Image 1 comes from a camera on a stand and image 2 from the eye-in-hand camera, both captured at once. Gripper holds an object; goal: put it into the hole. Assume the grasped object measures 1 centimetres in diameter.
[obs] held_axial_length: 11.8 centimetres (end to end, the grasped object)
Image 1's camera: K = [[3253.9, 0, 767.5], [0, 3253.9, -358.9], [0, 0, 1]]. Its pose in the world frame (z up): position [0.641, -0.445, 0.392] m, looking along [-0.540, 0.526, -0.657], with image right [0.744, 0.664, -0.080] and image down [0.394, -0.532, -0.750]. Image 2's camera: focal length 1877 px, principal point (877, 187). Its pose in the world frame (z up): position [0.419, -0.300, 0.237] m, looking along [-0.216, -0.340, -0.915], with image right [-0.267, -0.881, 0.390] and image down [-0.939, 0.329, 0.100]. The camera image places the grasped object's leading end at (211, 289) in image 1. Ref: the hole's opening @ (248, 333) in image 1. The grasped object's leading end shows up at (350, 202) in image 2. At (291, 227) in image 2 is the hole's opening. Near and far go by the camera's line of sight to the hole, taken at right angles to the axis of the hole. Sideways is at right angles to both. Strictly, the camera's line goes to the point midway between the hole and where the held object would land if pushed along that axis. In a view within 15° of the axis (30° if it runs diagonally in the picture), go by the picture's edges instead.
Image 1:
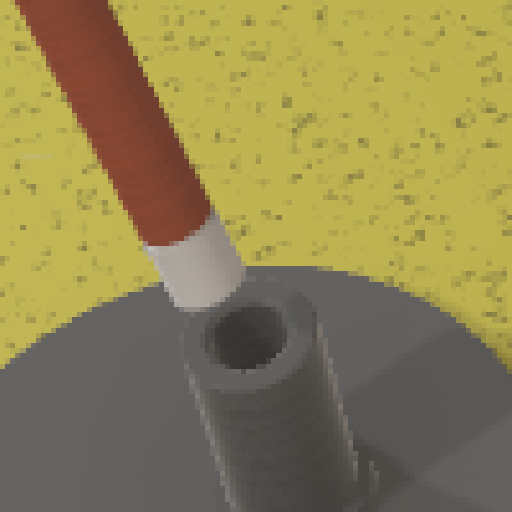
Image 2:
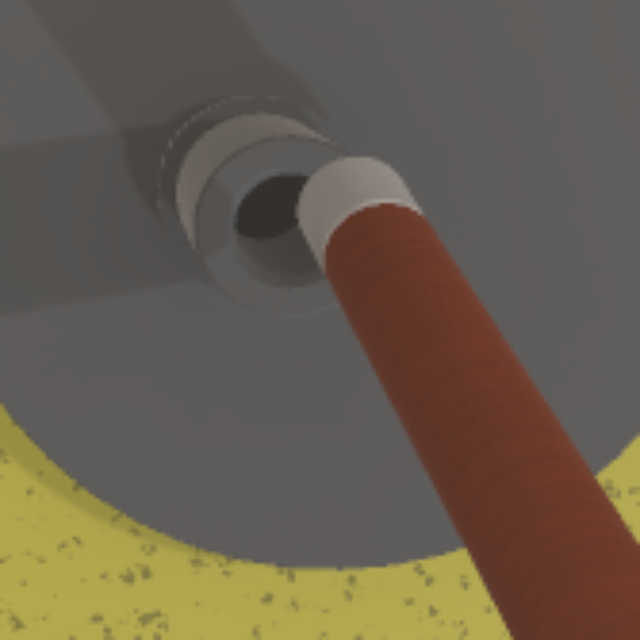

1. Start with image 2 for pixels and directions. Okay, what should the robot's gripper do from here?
Tilt the object's rear end 5° left and 18° up in the image, pivoting on its leading end. Move the object 3.7 mm left and 4.2 mm down in the image. Then slide it straight in.
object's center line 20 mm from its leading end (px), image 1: (150, 171)
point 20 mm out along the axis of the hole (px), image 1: (220, 239)
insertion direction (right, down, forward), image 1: [0.08, 0.75, 0.66]
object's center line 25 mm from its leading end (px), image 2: (421, 323)
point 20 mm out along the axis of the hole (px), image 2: (314, 253)
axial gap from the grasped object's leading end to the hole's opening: 16.8 mm
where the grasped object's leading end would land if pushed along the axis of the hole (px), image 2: (328, 184)
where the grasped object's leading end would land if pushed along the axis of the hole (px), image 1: (236, 367)

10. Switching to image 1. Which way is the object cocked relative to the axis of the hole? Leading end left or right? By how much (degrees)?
right, 9°

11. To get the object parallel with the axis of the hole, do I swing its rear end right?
yes

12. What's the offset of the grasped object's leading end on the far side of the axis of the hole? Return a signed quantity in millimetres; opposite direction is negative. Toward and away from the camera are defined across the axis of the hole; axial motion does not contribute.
-4.8

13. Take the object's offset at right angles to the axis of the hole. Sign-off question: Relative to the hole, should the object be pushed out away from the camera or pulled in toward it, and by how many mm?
Out away from the camera, 4.8 mm
